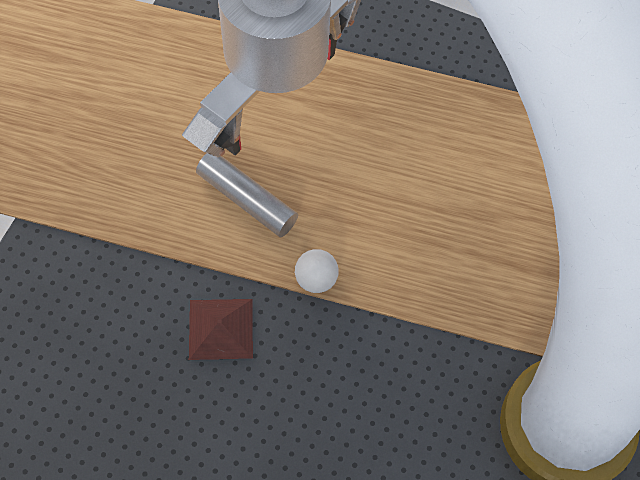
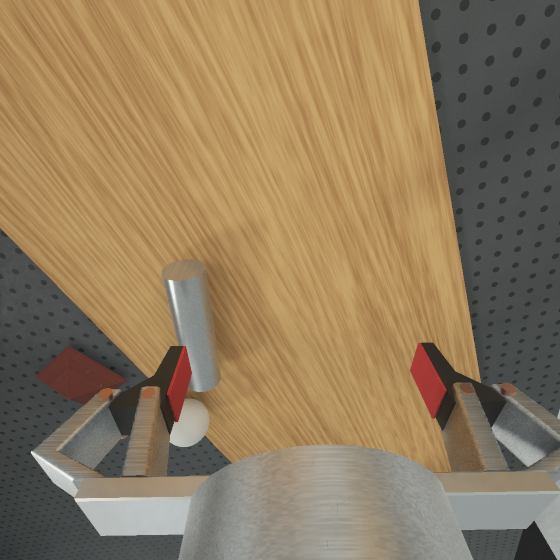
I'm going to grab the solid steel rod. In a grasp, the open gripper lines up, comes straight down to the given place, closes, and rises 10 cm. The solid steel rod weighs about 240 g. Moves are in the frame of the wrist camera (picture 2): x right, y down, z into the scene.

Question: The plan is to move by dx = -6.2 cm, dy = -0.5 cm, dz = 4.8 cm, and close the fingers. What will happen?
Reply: It's held firmly, and lifts cleanly.

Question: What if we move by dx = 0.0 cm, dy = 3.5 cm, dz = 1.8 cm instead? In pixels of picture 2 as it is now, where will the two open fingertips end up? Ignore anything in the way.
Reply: [199, 421] and [398, 419]

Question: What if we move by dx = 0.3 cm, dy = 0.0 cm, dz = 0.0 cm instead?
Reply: [195, 359] and [419, 356]

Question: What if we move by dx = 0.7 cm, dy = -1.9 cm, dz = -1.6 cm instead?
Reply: [195, 322] and [449, 318]

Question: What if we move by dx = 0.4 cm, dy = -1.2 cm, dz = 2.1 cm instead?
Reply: [209, 325] and [403, 322]
